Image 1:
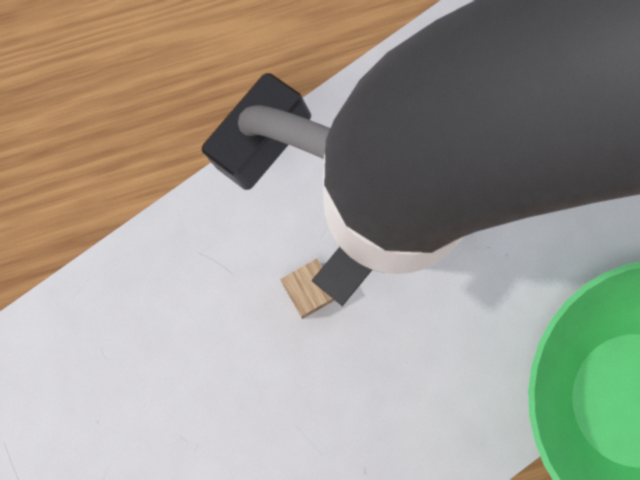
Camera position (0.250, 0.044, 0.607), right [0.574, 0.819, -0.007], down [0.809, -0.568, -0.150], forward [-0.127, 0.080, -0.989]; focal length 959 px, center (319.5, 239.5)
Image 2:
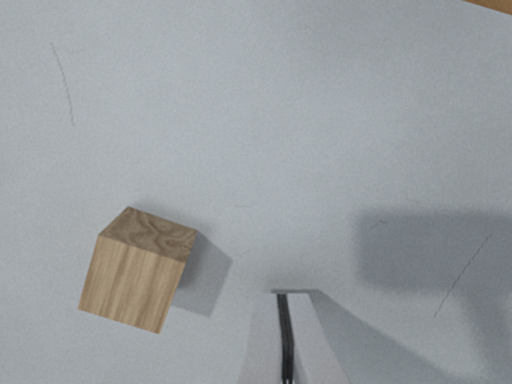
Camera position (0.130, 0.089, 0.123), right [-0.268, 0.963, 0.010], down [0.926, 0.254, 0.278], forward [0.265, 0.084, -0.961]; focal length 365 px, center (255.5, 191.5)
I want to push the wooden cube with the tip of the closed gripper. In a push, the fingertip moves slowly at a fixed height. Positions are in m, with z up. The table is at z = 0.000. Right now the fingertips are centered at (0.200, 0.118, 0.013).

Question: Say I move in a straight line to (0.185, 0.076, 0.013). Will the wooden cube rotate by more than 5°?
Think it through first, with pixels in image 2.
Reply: The push goes from (281, 311) to (170, 244).
In image 2, it goes mostly left.
The center of mass is at (142, 266).
The push's line passes above the center of mass.
Pushing left, above the center of mass, turns it counterclockwise.
Answer: Yes

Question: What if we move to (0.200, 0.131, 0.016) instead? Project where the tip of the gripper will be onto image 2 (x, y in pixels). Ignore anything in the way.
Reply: (317, 324)
